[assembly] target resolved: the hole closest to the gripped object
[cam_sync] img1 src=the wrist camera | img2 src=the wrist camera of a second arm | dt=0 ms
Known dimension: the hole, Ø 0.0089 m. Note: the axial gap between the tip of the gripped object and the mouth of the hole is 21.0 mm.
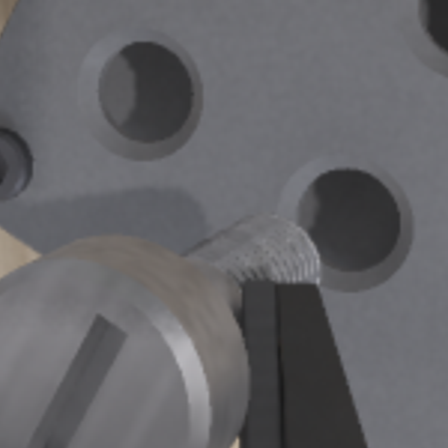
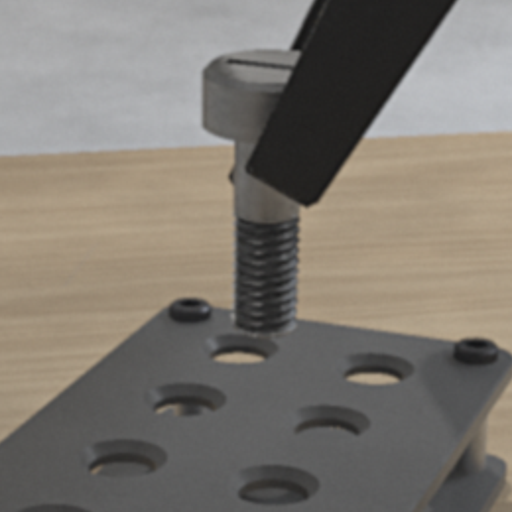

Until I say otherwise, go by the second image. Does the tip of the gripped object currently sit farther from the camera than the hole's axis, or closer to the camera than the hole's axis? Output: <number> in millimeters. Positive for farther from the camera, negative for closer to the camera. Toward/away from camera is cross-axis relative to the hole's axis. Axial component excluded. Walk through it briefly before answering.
The second image: tip at [264, 326], hole at [273, 484]
The first image: tip at [269, 266], hole at [344, 223]
Let g be the gap along the axis, d the offset away from the second image's camera, and s the offset to the right in the second image
s ≈ -1.4 mm
In the second image it looks 18.9 mm out along the axis: 0.9 g + 0.44 d = 18.9
In the first image it looks -1.0 mm across the axis (down is positive): 0.78 d + 0.63 s = -1.0
Solving: g = 21.1 mm, d = -0.2 mm
Answer: -0.2
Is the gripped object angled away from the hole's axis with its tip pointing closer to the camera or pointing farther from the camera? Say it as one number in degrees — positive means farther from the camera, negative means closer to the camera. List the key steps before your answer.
Tip at [264, 326]
30 mm back along its center line: [269, 79]
If it were straight, that would be at [268, 76]
The difference has a component of 2.7 px closer to the camera
At about 2.14 px/mm, that's 2.7 / 2.14 = 1.3 mm
Its back end leans asin(1.3 / 30) = 2° that way, so its tip points farther from the camera
Answer: 2
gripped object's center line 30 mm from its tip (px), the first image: [83, 393]
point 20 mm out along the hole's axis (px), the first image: [273, 282]
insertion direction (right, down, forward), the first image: [0.36, -0.15, 0.92]
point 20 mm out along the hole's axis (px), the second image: [276, 334]
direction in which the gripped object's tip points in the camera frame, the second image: [0.00, 0.88, 0.47]
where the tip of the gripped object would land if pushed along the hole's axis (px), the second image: [261, 484]
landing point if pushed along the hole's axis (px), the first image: [344, 206]
